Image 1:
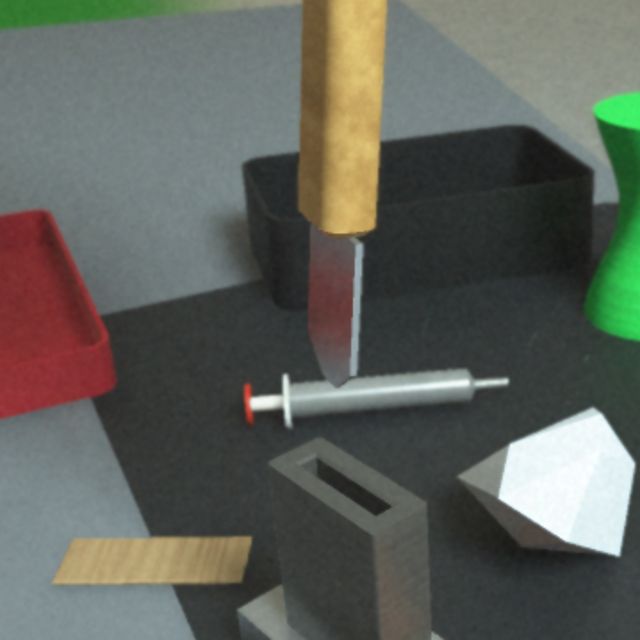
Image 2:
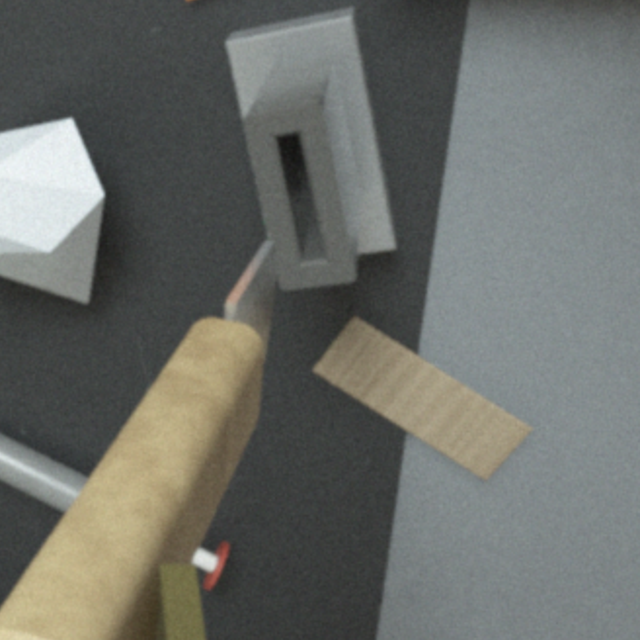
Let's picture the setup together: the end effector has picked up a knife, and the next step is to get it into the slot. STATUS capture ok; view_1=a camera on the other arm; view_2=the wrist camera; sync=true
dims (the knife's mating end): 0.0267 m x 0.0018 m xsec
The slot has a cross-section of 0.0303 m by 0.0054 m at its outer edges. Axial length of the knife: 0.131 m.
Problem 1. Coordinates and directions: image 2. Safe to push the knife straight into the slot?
No. Swing the knife's back end 6° to the right, pivoting on its tip. Turn it 16° anticlockwise, as seen from its back end. Shift the knife 12.8 mm nearer to the camera. Then guide it straight in.
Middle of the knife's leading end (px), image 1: (330, 380)
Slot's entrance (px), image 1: (344, 482)
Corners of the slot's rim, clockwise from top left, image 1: (299, 462), (315, 454), (393, 503), (376, 513)
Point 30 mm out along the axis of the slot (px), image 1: (336, 378)
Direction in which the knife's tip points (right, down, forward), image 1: [-0.05, 0.90, 0.43]
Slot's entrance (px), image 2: (300, 200)
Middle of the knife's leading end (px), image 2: (272, 287)
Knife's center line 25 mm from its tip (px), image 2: (246, 334)
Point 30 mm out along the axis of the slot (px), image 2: (289, 247)
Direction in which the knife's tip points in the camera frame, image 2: [0.36, -0.28, 0.89]
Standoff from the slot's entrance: 22.2 mm
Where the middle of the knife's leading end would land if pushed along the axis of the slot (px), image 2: (282, 249)
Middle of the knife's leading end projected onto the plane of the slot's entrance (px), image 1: (336, 454)
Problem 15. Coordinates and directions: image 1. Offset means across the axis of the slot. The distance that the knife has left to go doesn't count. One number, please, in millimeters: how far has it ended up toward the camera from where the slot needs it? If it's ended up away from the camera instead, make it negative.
-12.8 mm
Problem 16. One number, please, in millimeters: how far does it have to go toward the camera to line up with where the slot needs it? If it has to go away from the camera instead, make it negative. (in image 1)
+12.8 mm
